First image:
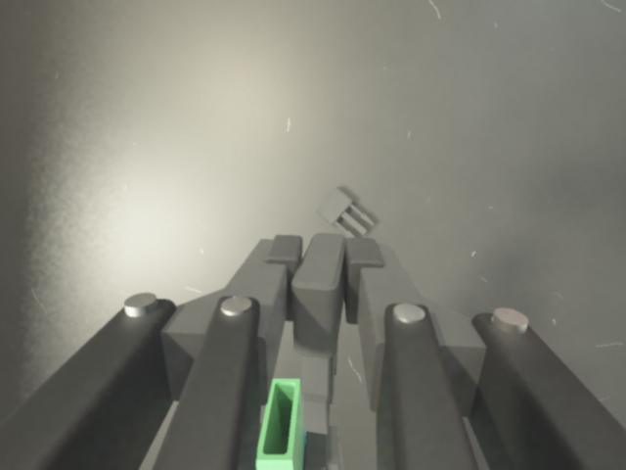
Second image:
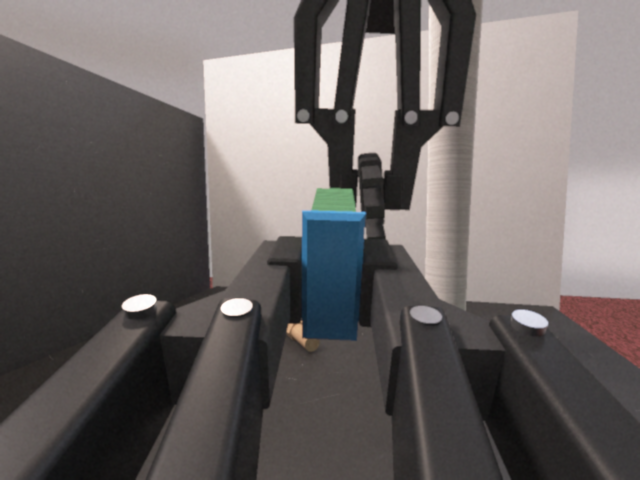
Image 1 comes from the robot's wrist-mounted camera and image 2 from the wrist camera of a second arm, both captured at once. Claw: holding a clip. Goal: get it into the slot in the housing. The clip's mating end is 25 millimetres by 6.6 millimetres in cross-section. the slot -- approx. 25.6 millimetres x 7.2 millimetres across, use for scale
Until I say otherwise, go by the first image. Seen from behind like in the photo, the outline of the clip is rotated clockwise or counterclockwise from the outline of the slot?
clockwise
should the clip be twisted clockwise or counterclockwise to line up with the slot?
counterclockwise
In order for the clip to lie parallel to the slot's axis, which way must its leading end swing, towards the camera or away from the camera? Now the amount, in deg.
0°
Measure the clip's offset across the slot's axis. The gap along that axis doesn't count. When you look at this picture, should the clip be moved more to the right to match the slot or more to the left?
left
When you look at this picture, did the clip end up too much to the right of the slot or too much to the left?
right
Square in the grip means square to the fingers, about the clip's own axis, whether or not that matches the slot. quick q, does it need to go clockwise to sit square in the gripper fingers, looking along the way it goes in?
no
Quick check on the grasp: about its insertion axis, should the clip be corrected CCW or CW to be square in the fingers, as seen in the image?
CCW
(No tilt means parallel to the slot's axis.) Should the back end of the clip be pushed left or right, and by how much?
Left, 3°
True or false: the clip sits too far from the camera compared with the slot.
False
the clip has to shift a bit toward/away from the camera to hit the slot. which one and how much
away, 6.3 mm
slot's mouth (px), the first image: (280, 414)
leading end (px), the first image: (321, 396)
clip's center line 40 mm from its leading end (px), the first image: (322, 273)
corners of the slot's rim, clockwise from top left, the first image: (275, 382), (295, 382), (287, 454), (261, 454)
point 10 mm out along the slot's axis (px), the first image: (277, 390)
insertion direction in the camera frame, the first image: [0.06, 0.92, 0.38]
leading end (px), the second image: (374, 211)
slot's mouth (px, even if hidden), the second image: (332, 234)
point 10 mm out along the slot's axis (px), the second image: (333, 224)
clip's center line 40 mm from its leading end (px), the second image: (370, 187)
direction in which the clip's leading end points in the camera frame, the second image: [-0.10, 0.35, -0.93]
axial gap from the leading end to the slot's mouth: 12.1 mm
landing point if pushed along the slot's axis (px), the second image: (379, 223)
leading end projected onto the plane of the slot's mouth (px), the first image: (323, 426)
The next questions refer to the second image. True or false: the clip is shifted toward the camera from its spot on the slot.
True
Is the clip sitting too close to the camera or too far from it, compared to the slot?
Too close
